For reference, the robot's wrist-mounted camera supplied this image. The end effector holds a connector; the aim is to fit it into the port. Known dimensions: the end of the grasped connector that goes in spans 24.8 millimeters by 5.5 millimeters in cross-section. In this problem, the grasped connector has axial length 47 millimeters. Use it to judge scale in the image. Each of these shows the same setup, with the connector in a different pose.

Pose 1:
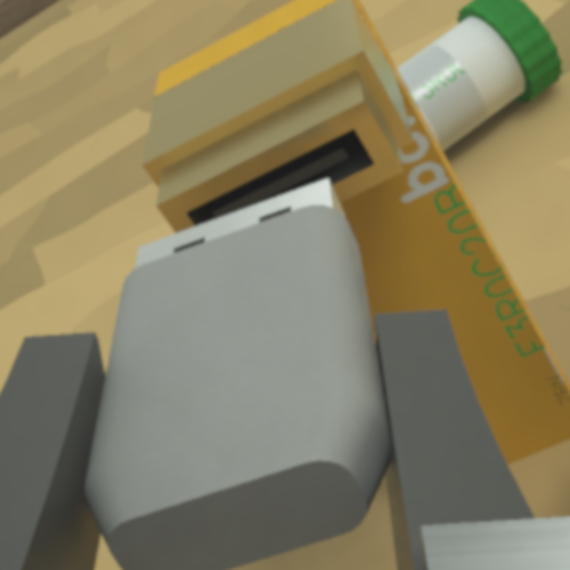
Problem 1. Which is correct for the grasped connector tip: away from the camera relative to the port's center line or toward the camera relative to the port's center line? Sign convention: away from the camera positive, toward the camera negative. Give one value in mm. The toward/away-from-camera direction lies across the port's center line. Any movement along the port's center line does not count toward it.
-1.1

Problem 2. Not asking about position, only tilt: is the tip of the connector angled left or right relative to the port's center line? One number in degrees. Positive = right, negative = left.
0

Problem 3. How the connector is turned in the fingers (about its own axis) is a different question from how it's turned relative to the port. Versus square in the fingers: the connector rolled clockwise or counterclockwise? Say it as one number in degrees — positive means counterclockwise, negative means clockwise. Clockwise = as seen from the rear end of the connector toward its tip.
18

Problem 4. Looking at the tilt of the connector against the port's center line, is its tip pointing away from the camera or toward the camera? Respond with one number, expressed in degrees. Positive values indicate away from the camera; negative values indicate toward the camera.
1

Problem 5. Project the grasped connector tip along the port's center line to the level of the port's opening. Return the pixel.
(242, 182)

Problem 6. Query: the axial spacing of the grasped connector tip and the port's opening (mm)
11.8 mm

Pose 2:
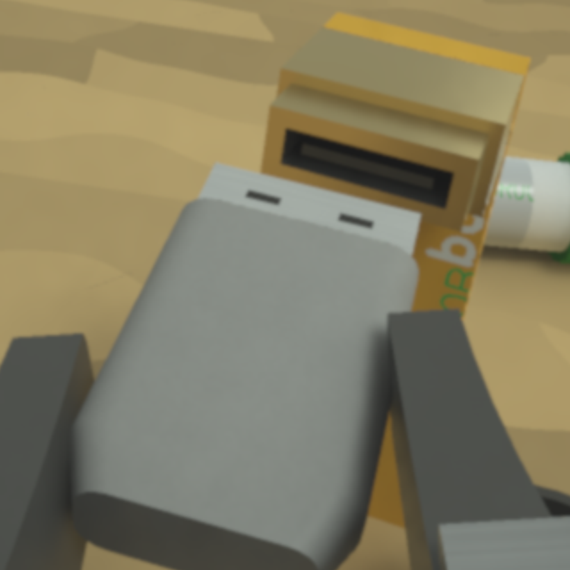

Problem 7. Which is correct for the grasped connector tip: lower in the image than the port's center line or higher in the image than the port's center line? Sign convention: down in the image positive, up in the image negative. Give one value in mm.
-7.4

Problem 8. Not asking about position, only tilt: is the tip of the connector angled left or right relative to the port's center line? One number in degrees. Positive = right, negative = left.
-4

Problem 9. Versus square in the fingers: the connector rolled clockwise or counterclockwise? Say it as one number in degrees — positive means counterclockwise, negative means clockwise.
-11

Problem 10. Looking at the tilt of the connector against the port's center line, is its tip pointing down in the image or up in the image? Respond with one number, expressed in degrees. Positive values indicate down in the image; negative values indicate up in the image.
-13

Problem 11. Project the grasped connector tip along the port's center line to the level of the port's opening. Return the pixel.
(371, 121)

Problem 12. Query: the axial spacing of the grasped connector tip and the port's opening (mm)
27.8 mm

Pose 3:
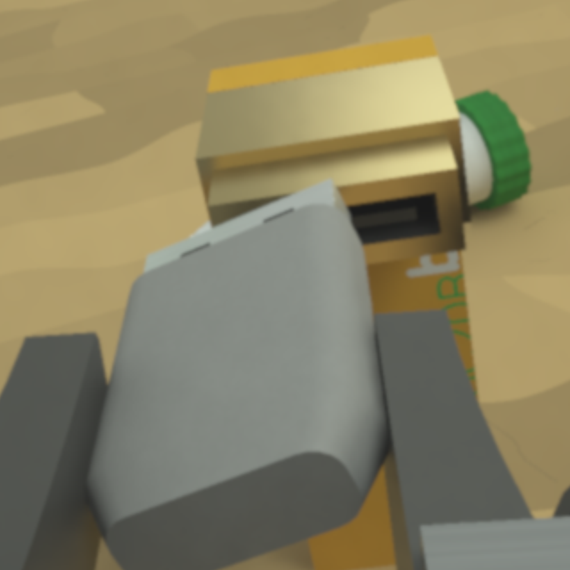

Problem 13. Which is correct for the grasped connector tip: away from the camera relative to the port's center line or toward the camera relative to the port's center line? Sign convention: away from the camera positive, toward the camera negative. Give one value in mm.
-1.3

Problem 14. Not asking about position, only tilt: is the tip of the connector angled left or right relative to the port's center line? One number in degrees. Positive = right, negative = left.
-1

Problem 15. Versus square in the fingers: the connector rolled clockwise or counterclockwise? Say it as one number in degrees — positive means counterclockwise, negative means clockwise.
21

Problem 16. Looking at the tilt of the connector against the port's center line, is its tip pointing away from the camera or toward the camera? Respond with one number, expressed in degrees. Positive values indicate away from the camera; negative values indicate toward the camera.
0

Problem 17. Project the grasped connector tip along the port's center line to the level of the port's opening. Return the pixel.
(249, 219)

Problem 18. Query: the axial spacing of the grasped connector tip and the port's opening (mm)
3.7 mm

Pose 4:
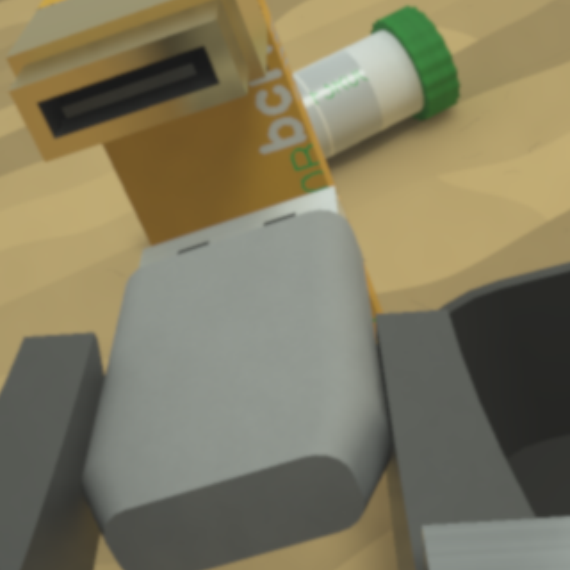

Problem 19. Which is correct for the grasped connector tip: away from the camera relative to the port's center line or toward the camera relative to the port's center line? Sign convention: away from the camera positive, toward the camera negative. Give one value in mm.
4.7

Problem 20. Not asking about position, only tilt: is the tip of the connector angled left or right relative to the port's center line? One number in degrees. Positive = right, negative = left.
0

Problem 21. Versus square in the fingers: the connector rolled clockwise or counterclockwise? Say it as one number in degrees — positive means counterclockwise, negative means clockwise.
16

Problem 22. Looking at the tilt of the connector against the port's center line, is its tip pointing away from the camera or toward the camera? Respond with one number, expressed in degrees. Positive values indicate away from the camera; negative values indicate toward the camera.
0

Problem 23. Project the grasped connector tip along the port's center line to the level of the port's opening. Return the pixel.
(250, 147)

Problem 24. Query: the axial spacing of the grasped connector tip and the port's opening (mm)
25.0 mm

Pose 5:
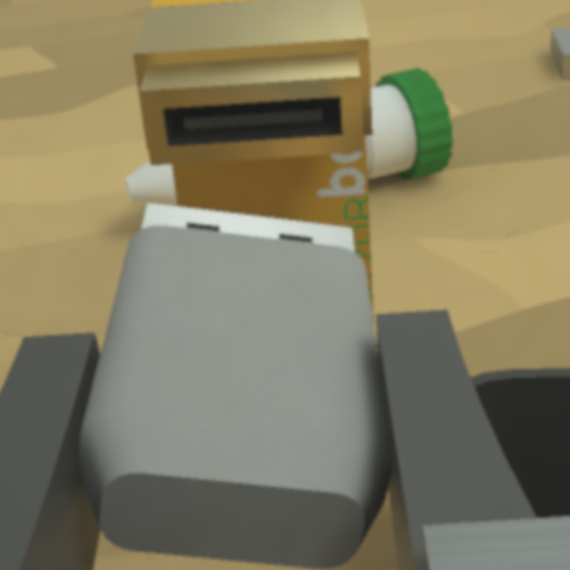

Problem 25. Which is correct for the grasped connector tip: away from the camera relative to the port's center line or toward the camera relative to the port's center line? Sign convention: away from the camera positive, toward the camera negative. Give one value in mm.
3.6

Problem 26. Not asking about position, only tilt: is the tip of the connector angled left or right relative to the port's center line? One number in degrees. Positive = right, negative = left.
0

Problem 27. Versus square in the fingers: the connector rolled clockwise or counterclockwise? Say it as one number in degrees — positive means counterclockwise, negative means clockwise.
-12

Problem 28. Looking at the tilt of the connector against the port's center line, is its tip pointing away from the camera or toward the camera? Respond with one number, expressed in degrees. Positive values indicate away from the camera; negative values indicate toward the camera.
0

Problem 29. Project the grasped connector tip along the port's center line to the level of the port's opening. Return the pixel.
(253, 144)

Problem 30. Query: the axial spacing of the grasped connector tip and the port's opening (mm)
25.9 mm

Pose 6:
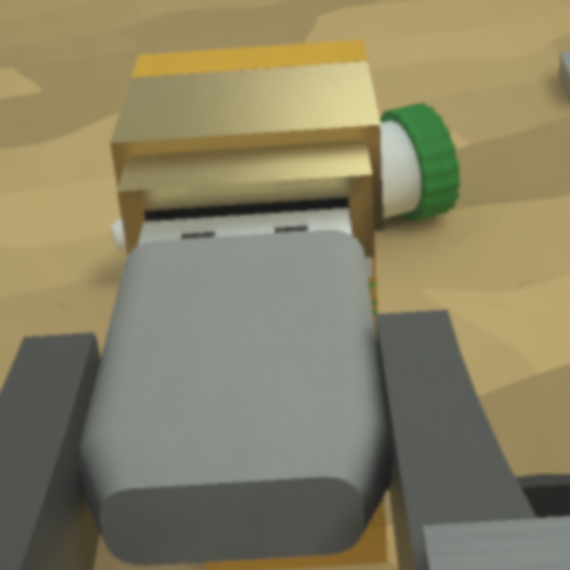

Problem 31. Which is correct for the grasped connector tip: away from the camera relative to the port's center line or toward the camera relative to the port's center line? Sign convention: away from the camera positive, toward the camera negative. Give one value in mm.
0.0

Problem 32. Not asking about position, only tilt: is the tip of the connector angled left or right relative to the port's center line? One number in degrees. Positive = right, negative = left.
0

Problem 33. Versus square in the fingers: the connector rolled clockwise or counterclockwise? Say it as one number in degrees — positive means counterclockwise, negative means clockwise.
0

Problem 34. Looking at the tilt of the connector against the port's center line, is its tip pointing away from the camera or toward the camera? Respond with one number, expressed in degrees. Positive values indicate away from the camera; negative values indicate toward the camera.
0

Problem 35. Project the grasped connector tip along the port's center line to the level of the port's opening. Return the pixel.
(248, 224)

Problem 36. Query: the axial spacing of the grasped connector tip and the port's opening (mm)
2.3 mm

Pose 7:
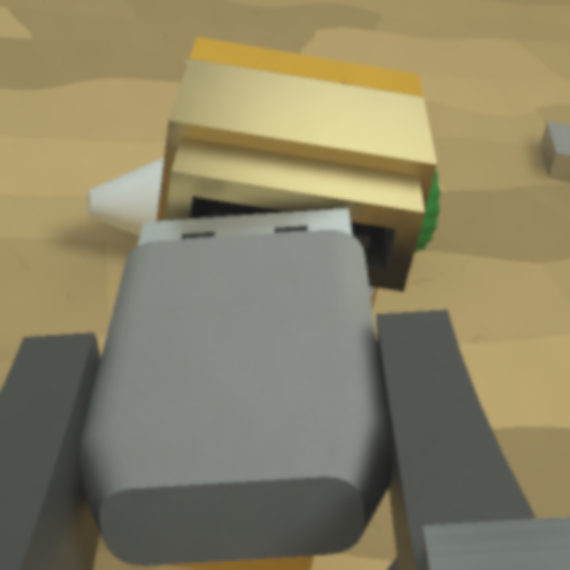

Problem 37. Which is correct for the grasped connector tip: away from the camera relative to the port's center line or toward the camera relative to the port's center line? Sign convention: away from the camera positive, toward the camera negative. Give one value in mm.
-0.1

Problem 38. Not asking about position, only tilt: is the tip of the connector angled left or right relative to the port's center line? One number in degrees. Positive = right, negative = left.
-3

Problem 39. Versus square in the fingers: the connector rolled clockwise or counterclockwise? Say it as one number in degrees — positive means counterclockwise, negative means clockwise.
0

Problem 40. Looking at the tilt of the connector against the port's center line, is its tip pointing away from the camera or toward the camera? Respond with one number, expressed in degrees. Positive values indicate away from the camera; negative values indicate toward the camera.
0

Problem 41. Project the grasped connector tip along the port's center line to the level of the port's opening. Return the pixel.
(248, 227)

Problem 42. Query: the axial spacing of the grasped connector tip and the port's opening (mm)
1.6 mm

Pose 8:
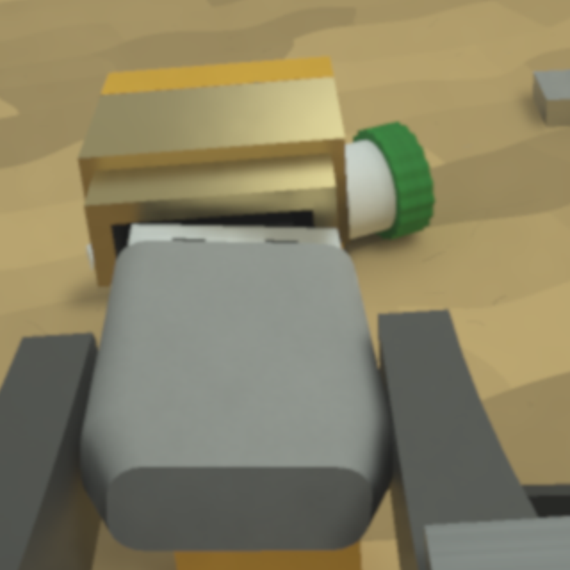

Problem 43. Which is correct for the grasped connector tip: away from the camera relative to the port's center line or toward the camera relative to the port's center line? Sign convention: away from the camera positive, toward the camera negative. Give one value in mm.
-0.6

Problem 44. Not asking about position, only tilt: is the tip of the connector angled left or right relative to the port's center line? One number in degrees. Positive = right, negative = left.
-2

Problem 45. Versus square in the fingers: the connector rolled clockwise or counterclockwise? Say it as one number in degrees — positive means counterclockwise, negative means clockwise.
-7

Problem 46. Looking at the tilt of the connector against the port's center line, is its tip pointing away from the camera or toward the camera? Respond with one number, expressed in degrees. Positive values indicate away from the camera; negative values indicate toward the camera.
2

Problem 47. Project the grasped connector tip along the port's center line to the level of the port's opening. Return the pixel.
(234, 234)

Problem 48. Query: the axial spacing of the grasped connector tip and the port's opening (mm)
2.9 mm
